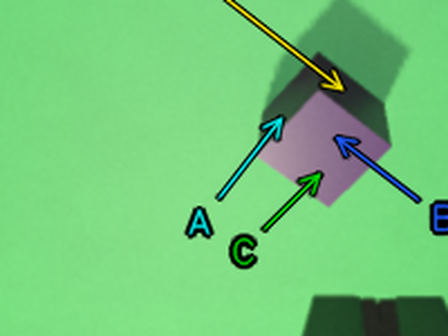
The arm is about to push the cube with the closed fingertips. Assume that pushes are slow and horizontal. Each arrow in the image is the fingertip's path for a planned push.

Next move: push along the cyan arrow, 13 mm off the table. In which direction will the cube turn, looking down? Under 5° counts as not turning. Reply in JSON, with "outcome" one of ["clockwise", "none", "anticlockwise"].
{"outcome": "clockwise"}
